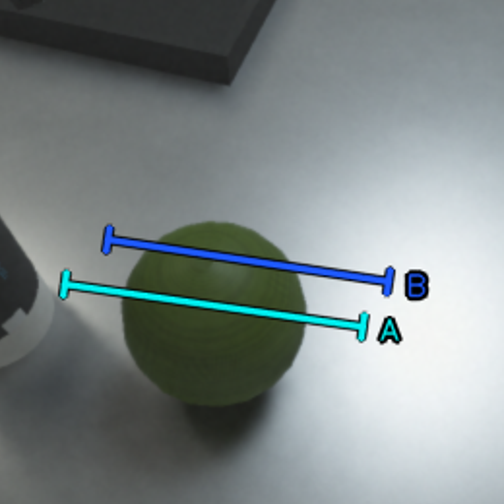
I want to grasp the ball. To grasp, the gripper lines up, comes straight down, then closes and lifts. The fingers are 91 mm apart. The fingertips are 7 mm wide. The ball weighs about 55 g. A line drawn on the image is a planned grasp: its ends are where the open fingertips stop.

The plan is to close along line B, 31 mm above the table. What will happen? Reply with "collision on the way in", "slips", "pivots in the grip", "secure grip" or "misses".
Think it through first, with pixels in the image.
Open fingertips: (107, 239) and (388, 281)
Way in: clear.
The fingers overlap it by 20 mm from their tips.
They meet a corner or a slope.
That's too steep for friction to hold.
Answer: slips
